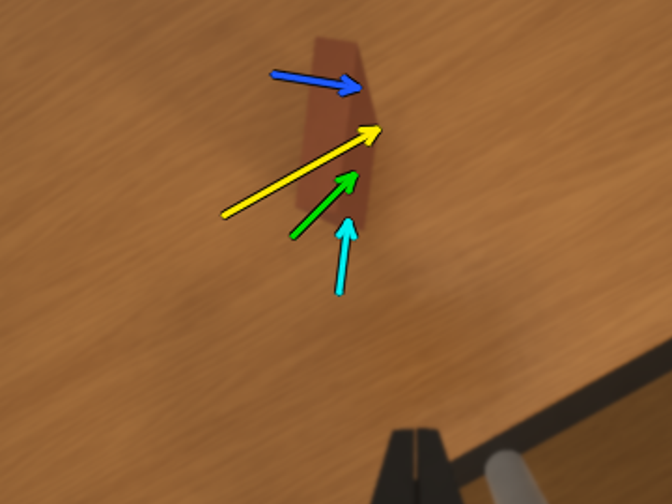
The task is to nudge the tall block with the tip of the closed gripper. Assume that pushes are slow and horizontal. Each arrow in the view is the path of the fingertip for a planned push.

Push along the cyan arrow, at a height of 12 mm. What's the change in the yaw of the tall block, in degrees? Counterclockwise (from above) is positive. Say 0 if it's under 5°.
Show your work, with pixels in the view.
The push goes from (339, 292) to (348, 221).
In the view, it goes mostly up.
The center of mass is at (345, 157). Projected to the push's height, it's at (355, 172).
The push's line passes through the center of mass.
Pushing up, through the center of mass, slides it with almost no turn.
Answer: 0
